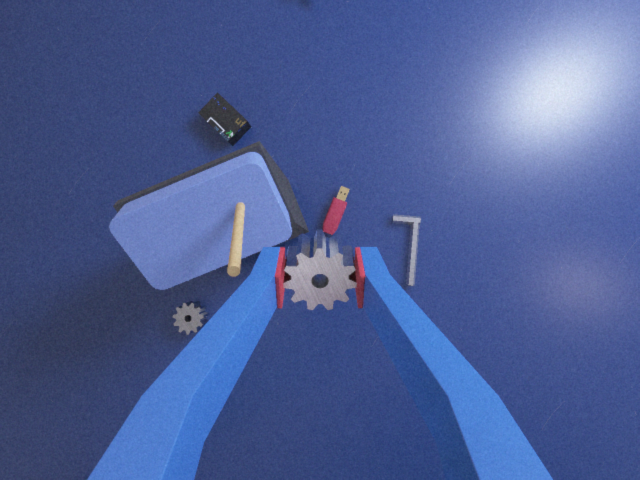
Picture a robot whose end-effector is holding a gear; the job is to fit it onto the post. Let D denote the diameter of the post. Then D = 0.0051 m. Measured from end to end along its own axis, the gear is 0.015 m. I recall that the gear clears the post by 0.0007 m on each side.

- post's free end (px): (233, 271)
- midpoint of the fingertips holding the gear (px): (320, 262)
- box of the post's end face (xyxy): [227, 265, 240, 276]
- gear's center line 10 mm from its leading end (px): (319, 273)
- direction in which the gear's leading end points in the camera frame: [0.00, -0.48, 0.88]
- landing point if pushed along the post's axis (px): (319, 257)
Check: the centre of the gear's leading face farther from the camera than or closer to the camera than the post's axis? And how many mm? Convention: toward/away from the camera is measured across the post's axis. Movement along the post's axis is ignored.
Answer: 3 mm closer
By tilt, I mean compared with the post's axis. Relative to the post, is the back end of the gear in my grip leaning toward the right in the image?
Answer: No
